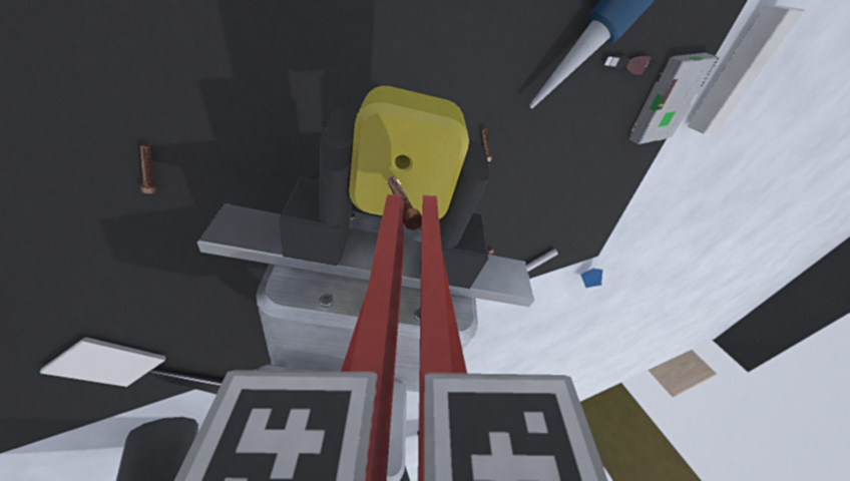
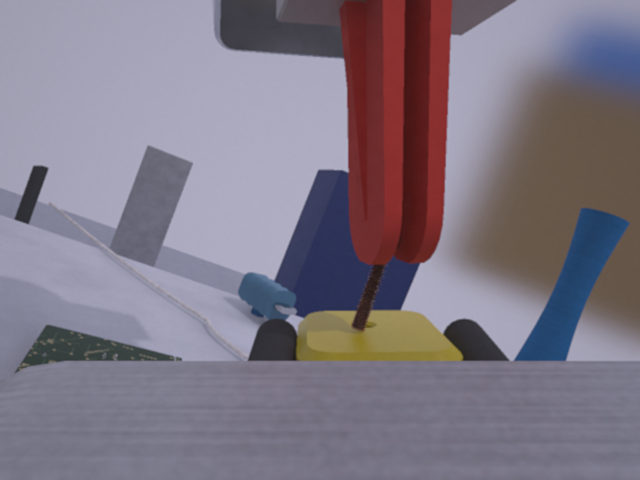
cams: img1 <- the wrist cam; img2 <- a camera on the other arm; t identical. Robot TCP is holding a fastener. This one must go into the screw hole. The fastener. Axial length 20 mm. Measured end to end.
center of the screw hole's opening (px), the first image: [402, 163]
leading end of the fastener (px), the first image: [392, 180]
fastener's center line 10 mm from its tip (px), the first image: [402, 200]
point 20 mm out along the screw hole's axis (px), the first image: [397, 205]
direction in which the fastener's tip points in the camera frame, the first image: [-0.33, -0.63, 0.71]
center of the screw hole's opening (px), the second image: [363, 324]
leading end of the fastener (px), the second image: [357, 329]
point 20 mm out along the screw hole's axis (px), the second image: [363, 226]
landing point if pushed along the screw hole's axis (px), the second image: [357, 332]
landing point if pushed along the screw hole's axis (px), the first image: [392, 179]

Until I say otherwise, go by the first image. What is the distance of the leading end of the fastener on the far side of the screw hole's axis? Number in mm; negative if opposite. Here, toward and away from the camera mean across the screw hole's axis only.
5.4

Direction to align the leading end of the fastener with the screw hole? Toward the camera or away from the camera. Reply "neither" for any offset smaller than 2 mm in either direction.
toward

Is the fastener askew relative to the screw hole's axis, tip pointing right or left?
left
